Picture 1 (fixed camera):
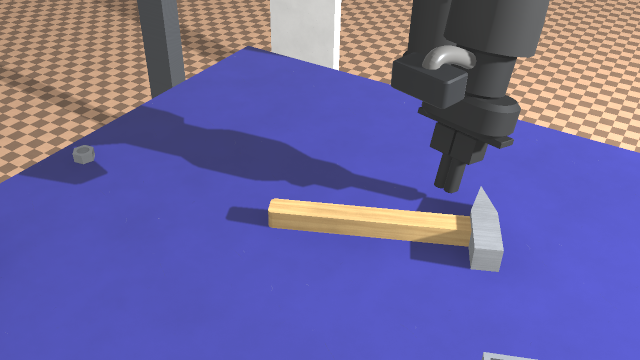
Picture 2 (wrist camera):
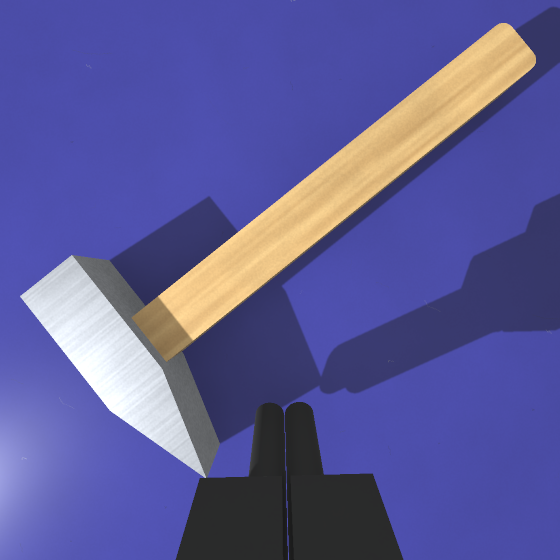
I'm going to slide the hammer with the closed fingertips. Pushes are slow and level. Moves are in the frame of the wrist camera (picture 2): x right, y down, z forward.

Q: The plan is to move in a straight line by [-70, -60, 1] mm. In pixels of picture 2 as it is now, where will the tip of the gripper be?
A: [101, 263]

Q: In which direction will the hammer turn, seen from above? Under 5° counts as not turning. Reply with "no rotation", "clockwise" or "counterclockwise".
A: counterclockwise
